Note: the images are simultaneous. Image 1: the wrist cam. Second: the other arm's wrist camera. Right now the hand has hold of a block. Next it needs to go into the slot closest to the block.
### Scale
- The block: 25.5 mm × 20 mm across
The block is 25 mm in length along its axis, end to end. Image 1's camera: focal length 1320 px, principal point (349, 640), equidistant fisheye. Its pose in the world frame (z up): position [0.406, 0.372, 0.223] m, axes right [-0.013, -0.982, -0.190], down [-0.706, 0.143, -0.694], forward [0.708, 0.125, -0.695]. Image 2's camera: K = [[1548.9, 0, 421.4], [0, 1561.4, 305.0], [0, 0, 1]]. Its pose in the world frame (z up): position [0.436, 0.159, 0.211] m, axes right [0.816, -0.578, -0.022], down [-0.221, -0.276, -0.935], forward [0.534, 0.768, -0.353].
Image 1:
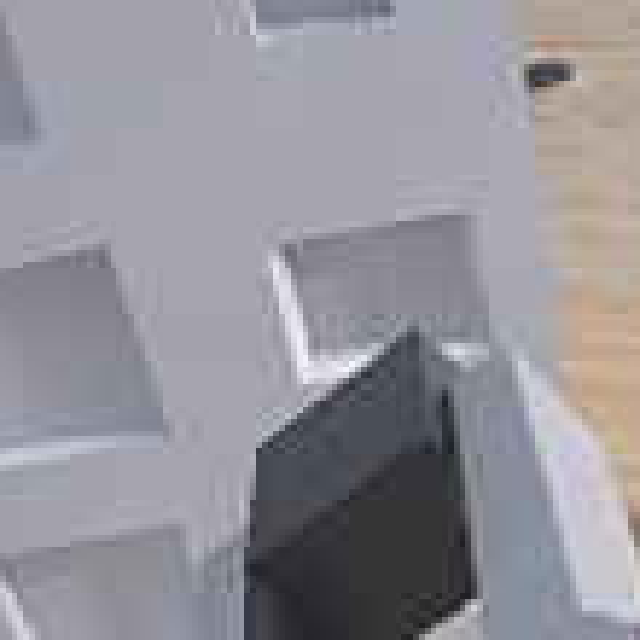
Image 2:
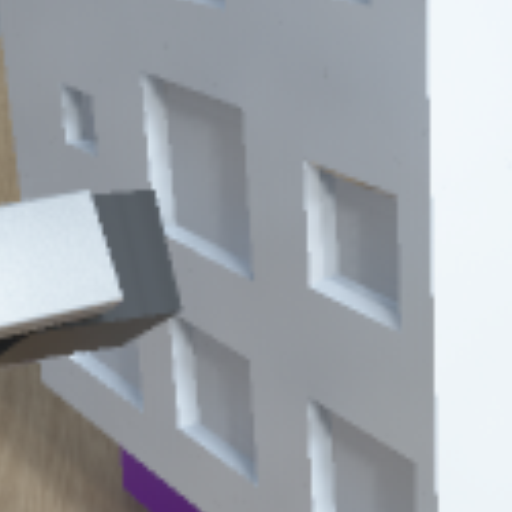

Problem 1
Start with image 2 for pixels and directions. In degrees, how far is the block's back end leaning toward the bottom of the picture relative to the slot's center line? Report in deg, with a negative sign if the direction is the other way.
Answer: -5
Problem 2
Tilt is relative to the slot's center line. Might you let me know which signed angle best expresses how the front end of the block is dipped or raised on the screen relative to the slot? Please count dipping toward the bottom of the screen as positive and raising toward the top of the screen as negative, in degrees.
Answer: +5°
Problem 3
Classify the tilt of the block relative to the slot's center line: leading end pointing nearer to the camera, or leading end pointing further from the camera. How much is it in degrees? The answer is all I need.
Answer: further, 2 degrees
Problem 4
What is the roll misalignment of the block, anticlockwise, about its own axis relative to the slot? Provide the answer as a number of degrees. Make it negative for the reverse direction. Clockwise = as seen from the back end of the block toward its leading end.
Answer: 30
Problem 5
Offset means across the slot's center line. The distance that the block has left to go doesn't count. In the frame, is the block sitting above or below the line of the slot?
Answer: Above
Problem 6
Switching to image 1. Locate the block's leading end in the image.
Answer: (389, 441)
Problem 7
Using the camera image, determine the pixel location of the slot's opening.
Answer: (383, 300)
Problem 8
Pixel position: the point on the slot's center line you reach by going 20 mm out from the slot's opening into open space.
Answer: (387, 372)
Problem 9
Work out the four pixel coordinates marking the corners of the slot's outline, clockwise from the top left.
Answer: (280, 255), (460, 224), (480, 344), (310, 371)
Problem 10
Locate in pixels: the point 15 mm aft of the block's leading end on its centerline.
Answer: (392, 509)
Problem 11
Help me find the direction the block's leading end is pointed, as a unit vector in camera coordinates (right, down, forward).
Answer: [0.00, -0.64, 0.77]
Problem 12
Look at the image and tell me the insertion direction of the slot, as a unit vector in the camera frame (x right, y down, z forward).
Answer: [-0.01, -0.71, 0.71]
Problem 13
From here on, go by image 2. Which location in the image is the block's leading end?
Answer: (137, 270)
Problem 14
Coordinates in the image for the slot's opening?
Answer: (350, 243)
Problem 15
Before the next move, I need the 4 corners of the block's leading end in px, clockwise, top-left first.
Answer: (97, 233), (154, 188), (182, 310), (122, 346)
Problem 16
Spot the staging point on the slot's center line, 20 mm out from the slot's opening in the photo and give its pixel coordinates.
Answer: (254, 267)
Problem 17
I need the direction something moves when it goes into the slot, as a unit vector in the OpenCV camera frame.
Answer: [0.82, -0.22, 0.53]
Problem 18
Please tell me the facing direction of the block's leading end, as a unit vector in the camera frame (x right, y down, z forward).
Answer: [0.81, -0.13, 0.57]
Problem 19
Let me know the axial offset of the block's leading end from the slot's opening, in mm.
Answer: 41.7 mm
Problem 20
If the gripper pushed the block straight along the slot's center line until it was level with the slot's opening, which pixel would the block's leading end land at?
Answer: (350, 221)
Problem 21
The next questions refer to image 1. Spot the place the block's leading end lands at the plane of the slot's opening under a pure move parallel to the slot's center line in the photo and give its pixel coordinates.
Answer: (379, 275)
